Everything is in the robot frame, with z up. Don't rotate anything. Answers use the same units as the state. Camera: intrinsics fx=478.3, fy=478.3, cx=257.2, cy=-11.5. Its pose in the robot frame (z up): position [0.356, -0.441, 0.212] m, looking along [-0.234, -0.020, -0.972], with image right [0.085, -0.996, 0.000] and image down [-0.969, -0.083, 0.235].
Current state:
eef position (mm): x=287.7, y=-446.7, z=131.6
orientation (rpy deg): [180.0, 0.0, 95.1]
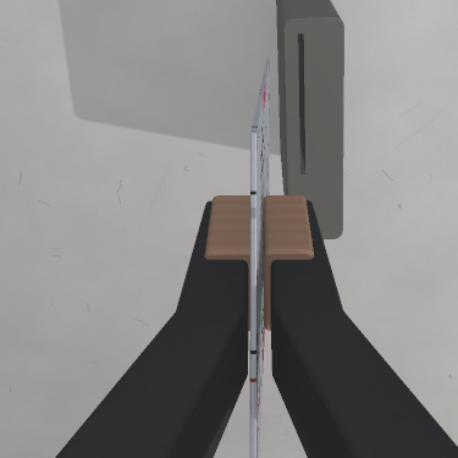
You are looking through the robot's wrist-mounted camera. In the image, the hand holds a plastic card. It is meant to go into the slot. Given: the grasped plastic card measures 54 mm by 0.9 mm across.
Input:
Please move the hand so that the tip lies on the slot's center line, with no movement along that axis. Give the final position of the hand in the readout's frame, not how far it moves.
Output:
x=291.7, y=-458.9, z=131.6
